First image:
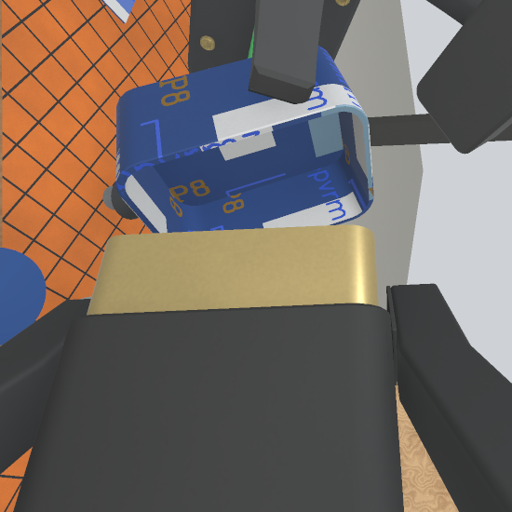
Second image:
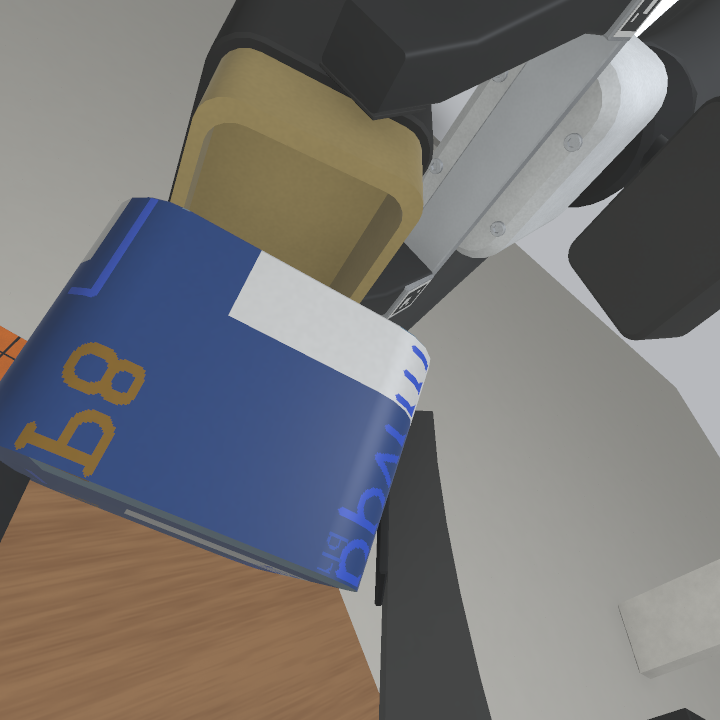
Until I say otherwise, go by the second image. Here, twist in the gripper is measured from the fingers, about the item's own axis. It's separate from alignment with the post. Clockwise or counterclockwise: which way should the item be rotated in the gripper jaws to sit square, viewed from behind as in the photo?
Counterclockwise

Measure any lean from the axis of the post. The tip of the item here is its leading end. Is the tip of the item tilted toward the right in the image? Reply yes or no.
yes

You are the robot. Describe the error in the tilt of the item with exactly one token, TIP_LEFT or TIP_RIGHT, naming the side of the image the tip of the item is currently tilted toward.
TIP_RIGHT

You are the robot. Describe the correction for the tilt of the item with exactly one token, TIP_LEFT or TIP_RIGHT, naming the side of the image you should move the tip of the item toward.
TIP_LEFT

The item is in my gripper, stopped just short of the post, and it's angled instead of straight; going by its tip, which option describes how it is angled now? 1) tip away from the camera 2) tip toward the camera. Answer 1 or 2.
2

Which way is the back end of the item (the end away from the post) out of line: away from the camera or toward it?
Away from the camera
